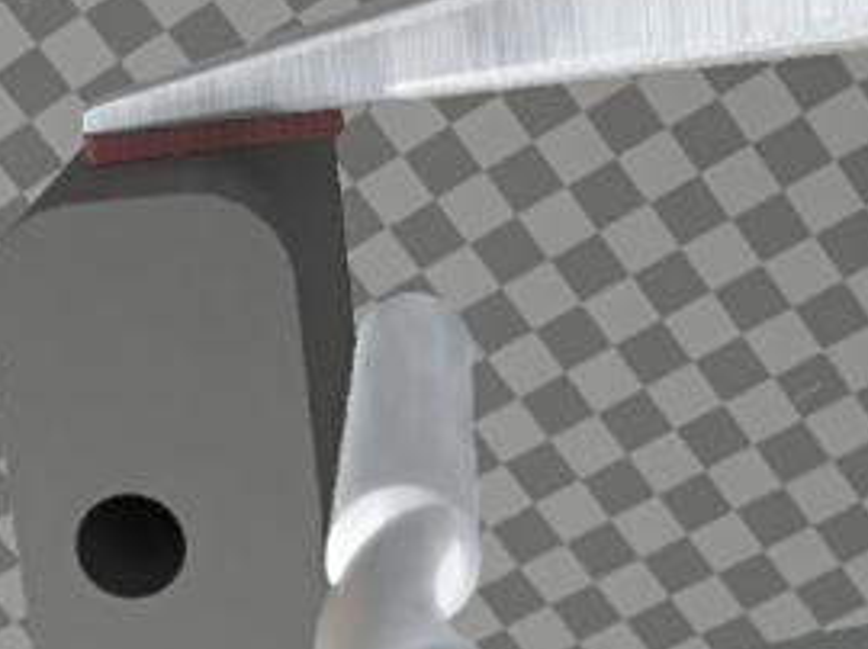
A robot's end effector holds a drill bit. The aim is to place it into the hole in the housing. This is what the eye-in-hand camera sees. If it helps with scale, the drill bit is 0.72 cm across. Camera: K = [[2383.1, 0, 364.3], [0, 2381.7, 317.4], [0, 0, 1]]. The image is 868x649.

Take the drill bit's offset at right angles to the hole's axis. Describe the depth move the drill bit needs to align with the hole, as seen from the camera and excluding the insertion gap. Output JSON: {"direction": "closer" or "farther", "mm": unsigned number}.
{"direction": "farther", "mm": 19}

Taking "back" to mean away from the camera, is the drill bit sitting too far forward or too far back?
too far forward

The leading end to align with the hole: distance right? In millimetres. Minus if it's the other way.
-15
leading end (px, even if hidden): [413, 344]
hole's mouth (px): [130, 546]
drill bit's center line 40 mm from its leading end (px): [404, 554]
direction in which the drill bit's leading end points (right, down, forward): [0.03, -0.24, 0.97]
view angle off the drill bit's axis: 14.5 degrees
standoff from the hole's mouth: 2 mm
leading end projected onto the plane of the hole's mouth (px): [413, 335]
